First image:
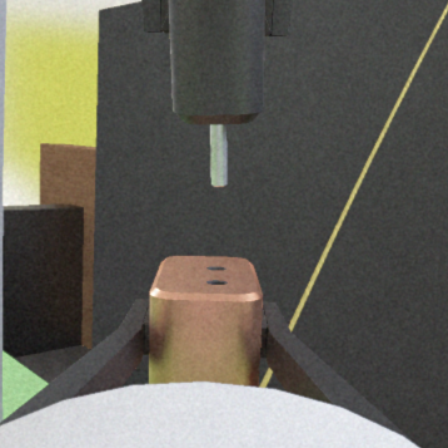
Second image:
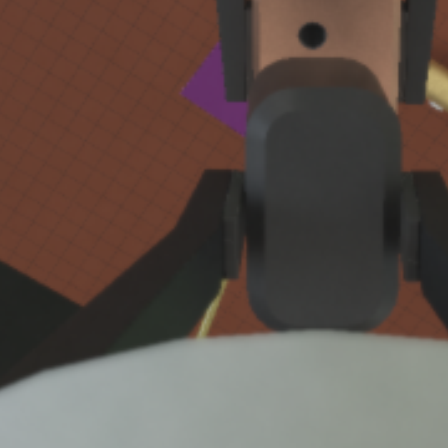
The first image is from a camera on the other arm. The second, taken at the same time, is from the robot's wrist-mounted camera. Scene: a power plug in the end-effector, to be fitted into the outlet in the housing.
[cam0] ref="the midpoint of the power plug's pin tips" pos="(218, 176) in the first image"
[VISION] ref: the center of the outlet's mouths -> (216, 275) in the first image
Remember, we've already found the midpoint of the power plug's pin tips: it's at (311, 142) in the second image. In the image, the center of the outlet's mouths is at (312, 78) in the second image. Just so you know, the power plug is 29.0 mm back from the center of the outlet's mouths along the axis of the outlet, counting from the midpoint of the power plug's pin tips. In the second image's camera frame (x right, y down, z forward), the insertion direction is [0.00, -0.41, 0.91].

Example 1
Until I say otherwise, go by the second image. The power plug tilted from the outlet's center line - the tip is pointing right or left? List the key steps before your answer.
Tip at (311, 142)
50 mm back along its center line: (323, 216)
If it were straight, that would be at (307, 276)
The difference has a component of 14.1 px right
At about 6.54 px/mm, that's 14.1 / 6.54 = 2.2 mm
Its rear end leans asin(2.2 / 50) = 3° that way, so its tip points left
Answer: Left

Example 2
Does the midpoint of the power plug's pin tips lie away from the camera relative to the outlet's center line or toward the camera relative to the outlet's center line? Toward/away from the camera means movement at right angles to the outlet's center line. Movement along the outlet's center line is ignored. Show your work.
The second image: tip at (311, 142), outlet at (312, 78)
The first image: tip at (218, 176), outlet at (216, 275)
Let g be the gap along the axis, d the offset away from the second image's camera, and s the offset to the right in the second image
s ≈ 0.3 mm
In the second image it looks 12.2 mm out along the axis: 0.37 g + 0.93 d = 12.2
In the first image it looks 28.6 mm out along the axis: 0.98 g + 0.22 d = 28.6
Solving: g = 28.8 mm, d = 1.7 mm
Answer: Away

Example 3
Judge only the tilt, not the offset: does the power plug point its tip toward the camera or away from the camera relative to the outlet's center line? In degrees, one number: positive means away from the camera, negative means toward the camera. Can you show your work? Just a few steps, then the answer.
If it were straight, the power plug would be seen about 25° from end-on
It's seen about 13° from end-on
Its rear end leans 25 - 13 = 12° toward the camera, so its tip points away from the camera
Answer: +12

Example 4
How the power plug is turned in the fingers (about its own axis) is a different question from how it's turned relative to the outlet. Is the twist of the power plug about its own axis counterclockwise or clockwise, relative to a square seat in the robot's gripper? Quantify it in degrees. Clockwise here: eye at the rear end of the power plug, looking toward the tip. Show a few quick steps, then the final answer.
Across its tip, its midline runs from (300, 142) to (322, 142)
Square in the fingers, that would run from (300, 142) to (322, 142)
So it's rolled about 0°
Answer: 0°

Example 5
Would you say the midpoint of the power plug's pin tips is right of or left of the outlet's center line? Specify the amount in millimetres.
Right, 0.3 mm

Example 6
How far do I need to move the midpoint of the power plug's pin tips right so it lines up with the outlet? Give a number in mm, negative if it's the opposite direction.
-0.3

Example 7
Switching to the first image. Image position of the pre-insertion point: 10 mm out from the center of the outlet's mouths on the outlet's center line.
(217, 241)

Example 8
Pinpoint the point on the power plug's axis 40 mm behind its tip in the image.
(216, 29)

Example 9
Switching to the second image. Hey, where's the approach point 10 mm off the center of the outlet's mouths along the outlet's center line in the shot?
(311, 96)

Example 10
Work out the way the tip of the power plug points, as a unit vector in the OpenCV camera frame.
[-0.05, -0.22, 0.98]

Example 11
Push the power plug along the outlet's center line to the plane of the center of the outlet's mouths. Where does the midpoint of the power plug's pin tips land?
(313, 85)

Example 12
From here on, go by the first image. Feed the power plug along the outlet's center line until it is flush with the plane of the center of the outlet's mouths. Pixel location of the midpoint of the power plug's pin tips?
(215, 273)
